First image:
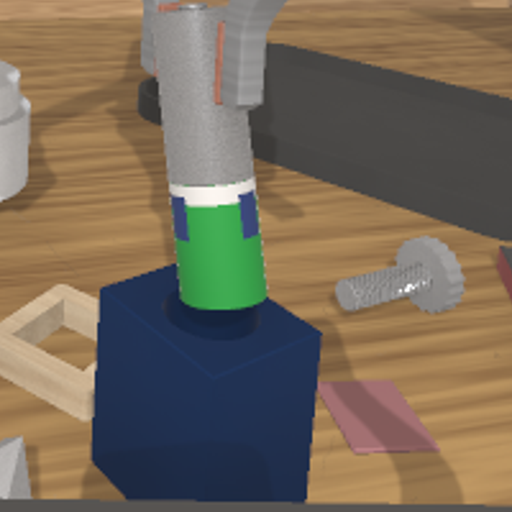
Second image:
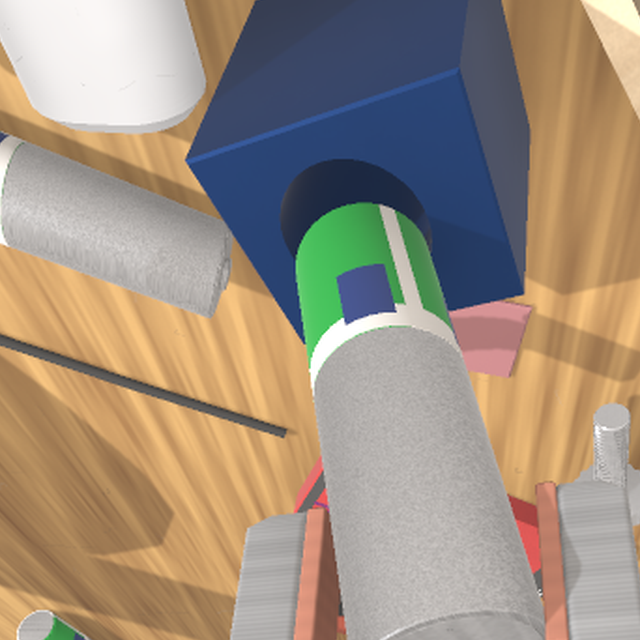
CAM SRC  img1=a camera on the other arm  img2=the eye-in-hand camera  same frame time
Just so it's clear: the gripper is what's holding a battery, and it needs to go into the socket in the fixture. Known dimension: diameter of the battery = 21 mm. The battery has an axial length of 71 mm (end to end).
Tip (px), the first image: [224, 296]
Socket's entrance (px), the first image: [211, 311]
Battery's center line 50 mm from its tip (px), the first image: [201, 89]
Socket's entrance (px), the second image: [356, 235]
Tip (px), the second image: [363, 269]
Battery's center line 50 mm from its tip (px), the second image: [420, 516]
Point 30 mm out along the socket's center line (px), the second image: [324, 378]
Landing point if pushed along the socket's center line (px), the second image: [366, 257]
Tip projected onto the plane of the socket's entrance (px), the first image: [223, 307]
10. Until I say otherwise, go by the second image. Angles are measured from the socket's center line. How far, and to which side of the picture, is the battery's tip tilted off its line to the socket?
14° to the left
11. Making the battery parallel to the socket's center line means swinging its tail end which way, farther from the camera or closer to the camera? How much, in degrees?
Farther, 9 deg
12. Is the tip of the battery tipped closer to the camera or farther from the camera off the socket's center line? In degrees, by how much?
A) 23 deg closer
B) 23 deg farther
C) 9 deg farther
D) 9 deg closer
C
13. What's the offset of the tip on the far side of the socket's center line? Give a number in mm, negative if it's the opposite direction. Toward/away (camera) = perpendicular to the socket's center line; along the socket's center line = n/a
3.2
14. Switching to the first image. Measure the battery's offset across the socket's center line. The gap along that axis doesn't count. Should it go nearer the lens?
Yes
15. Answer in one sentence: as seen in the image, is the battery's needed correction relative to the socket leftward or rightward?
Its needed correction is leftward.
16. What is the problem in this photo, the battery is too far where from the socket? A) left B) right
B
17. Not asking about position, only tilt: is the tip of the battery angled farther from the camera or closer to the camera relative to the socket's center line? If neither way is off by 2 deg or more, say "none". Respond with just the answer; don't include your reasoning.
Closer
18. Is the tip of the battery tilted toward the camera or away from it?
toward
